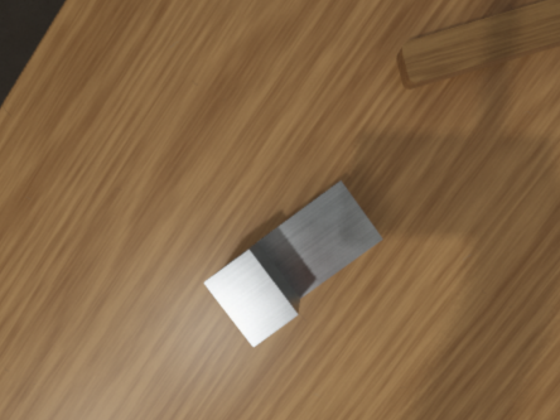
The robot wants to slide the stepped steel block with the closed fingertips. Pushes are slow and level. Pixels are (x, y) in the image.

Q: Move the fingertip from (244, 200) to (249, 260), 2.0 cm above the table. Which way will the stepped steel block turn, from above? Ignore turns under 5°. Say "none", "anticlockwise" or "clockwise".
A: anticlockwise

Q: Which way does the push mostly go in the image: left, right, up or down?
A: down
